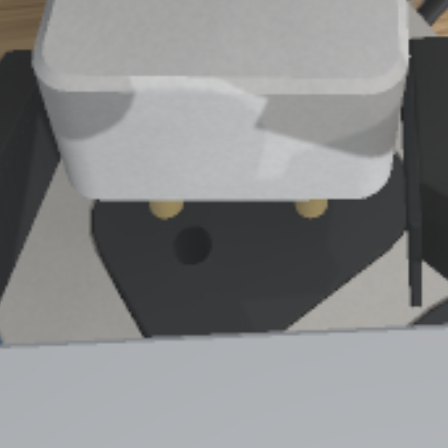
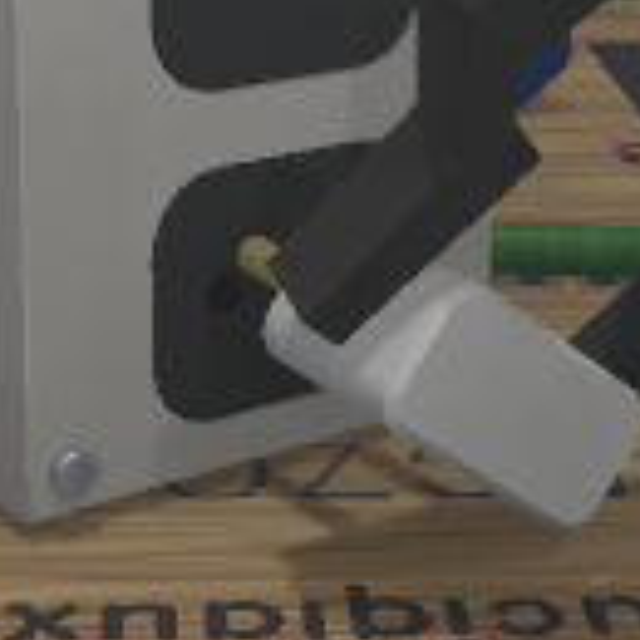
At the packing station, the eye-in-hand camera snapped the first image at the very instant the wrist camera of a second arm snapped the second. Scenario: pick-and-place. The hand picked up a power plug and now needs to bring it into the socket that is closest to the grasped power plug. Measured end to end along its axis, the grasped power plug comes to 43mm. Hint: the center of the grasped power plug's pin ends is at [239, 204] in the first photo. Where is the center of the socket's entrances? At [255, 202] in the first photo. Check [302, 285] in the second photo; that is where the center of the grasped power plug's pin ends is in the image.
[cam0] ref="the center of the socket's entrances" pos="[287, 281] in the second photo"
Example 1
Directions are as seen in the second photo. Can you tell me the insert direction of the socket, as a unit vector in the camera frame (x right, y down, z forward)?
[-0.63, -0.28, 0.72]

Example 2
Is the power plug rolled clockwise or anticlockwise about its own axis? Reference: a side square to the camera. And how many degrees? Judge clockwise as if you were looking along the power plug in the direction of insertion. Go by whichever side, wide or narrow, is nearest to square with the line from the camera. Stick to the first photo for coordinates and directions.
8° clockwise

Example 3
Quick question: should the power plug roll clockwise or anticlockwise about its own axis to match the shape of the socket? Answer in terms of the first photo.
Anticlockwise

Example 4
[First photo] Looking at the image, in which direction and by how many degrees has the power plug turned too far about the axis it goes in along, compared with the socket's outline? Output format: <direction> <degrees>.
clockwise 36

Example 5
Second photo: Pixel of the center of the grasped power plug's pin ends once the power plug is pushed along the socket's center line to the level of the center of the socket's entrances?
[299, 284]

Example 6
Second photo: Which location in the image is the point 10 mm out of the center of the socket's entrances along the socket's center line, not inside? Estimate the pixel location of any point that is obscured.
[340, 303]

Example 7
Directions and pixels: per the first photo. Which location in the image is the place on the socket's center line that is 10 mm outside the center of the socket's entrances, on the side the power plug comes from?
[251, 171]

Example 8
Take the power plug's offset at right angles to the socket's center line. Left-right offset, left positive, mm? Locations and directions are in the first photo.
2 mm

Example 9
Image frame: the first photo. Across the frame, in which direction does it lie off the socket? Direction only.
left

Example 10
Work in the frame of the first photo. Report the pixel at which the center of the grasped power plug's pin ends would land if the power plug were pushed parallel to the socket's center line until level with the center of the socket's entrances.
[240, 205]

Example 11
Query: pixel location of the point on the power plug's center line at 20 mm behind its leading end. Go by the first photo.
[235, 126]

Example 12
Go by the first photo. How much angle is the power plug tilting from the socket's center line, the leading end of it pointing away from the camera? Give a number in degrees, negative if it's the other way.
-4

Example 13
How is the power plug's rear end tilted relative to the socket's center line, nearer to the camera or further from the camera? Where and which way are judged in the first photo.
Further

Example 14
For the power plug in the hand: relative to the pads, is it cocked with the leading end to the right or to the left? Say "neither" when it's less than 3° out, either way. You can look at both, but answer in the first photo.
Left

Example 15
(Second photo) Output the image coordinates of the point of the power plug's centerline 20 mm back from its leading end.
[400, 342]
